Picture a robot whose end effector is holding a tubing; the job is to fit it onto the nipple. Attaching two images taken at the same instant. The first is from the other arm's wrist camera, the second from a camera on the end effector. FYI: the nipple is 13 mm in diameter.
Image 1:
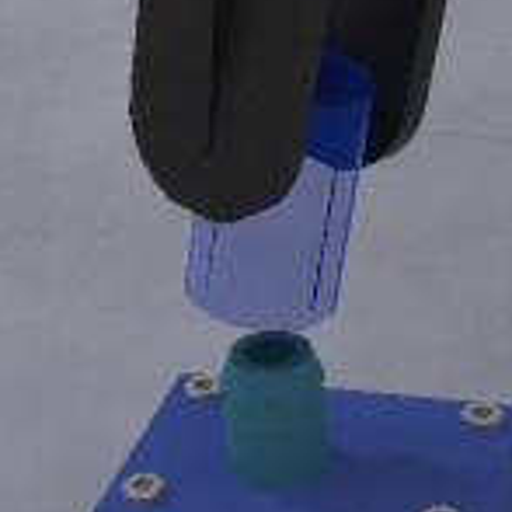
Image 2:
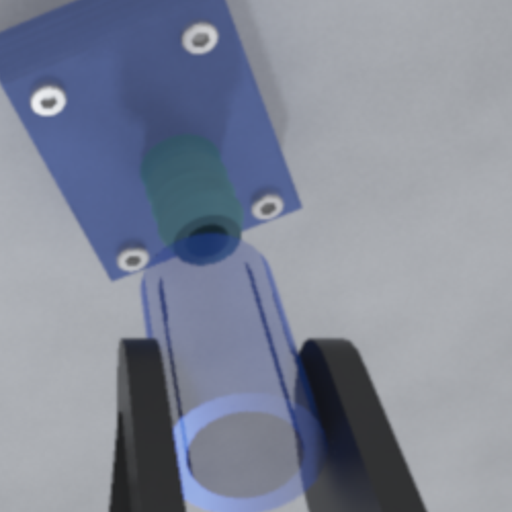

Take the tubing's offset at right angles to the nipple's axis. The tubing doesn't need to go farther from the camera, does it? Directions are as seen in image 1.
No, it doesn't.

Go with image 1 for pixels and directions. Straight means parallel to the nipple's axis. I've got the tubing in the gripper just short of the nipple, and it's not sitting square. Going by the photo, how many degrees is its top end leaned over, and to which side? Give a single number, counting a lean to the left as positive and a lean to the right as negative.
-12°

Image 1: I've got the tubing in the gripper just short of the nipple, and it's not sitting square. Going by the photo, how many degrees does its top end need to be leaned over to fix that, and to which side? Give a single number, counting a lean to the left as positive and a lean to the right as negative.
12°

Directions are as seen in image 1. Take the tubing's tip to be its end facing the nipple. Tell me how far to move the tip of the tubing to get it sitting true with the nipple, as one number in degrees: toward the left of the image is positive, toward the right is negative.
-12°
